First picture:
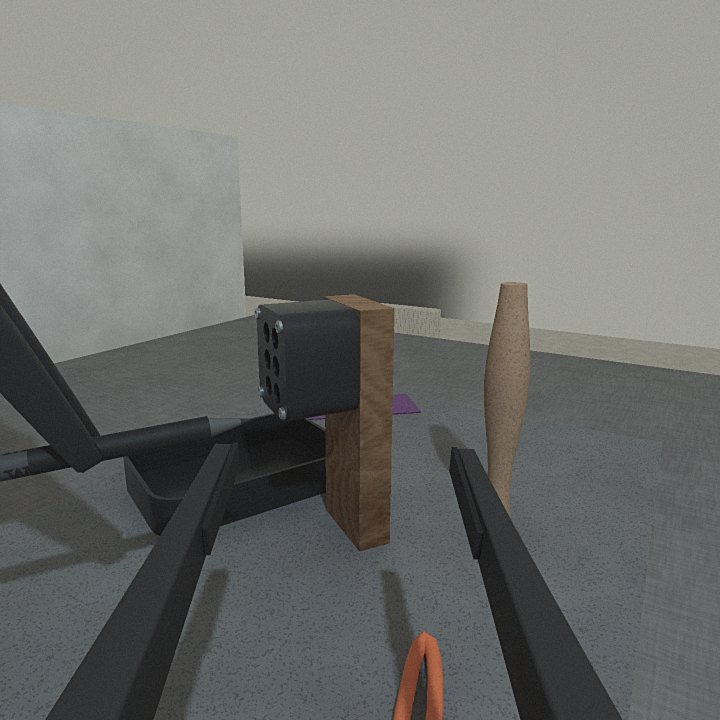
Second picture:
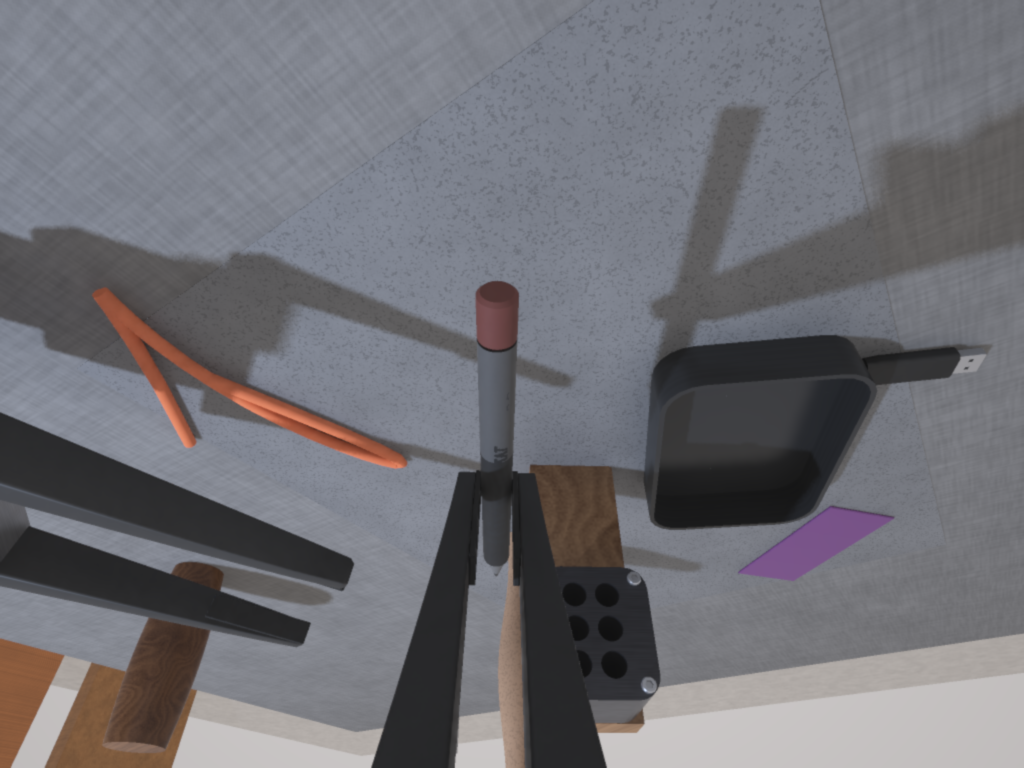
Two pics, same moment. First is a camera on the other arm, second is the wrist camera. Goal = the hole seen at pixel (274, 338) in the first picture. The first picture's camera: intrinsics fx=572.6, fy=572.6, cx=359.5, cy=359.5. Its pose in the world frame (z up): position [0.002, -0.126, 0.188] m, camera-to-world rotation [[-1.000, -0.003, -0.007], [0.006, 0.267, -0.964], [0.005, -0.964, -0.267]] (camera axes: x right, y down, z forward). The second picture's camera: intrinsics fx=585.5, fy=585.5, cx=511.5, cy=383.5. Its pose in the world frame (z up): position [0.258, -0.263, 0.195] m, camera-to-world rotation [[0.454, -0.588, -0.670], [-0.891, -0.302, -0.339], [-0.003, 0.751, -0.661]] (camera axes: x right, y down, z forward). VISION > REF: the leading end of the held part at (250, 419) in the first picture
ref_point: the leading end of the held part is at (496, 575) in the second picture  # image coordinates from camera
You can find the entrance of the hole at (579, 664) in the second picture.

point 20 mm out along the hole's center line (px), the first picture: (234, 342)
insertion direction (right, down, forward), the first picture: [0.90, -0.11, 0.42]
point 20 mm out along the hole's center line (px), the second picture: (585, 648)
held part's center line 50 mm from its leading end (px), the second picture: (496, 510)
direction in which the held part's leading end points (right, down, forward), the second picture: [-0.02, 0.69, 0.73]
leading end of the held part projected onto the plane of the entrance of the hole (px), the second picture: (495, 597)
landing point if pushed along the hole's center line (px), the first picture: (299, 411)
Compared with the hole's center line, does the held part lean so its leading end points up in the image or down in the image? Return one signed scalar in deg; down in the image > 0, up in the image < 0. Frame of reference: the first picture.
-2.0
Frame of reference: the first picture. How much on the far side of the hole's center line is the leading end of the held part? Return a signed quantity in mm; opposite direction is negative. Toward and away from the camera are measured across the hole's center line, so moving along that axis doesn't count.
-25.0
